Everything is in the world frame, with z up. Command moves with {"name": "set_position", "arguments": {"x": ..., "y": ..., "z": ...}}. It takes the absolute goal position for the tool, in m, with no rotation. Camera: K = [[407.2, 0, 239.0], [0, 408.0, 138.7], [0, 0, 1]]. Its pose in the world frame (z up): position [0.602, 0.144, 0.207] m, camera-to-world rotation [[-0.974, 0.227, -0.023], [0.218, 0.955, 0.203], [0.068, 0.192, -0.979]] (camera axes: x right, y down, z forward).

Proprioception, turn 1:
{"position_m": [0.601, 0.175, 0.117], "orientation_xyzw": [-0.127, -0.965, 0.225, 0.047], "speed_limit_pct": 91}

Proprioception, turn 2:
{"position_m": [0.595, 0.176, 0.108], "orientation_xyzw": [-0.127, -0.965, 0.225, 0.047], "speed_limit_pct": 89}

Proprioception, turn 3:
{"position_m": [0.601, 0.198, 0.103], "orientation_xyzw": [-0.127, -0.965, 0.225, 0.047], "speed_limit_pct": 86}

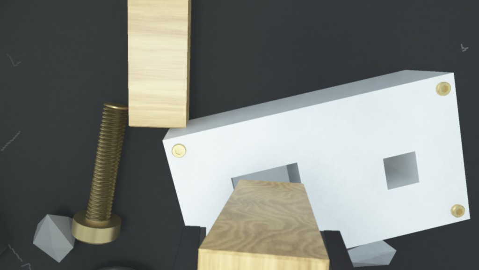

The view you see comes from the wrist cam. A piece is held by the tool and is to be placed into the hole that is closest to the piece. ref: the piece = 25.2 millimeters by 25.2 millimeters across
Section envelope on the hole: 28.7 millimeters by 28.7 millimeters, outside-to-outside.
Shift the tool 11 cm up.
{"name": "set_position", "arguments": {"x": 0.601, "y": 0.198, "z": 0.213}}
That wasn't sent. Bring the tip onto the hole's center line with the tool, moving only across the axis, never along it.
{"name": "set_position", "arguments": {"x": 0.599, "y": 0.198, "z": 0.103}}
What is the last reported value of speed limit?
86%
